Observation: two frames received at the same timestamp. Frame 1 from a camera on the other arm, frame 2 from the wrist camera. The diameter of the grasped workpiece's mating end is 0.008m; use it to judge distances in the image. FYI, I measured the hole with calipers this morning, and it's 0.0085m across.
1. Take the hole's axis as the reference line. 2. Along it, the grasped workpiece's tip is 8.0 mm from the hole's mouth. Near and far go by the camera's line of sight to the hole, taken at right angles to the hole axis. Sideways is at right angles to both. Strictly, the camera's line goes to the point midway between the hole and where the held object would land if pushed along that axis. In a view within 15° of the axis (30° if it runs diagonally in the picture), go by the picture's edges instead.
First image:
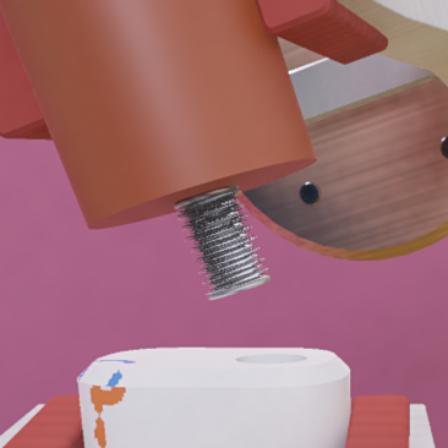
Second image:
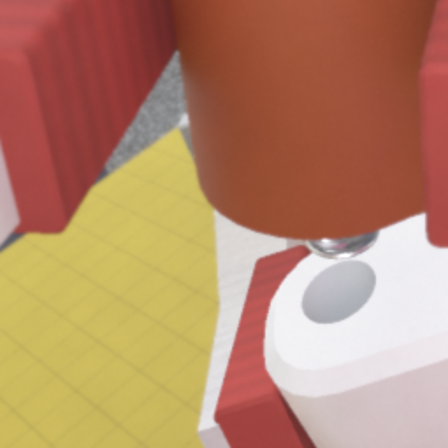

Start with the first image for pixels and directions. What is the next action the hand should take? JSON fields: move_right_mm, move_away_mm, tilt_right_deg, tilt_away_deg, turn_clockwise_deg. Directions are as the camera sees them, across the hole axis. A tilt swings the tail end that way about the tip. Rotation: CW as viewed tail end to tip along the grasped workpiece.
{"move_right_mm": 3.3, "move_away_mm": -1.2, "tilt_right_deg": 17, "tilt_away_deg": 0, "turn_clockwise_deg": 0}
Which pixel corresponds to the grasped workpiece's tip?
[240, 290]
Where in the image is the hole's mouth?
[271, 358]
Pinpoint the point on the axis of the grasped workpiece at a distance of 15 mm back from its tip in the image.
[193, 160]
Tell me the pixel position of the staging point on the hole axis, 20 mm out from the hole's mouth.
[264, 182]
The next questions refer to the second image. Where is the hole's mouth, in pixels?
[338, 291]
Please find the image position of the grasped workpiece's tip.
[342, 235]
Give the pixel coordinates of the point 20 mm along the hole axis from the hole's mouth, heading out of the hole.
[265, 160]
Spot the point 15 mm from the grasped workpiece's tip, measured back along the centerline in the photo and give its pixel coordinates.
[332, 117]
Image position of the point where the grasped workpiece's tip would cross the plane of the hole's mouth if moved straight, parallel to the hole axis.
[369, 284]
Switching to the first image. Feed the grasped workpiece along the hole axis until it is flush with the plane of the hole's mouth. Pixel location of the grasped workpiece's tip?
[243, 358]
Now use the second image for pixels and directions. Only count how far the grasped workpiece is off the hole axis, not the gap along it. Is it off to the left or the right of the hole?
right
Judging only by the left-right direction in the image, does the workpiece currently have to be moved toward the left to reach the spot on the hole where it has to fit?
Yes
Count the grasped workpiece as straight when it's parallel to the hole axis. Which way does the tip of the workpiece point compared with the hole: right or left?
Left
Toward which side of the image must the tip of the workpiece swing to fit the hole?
Right
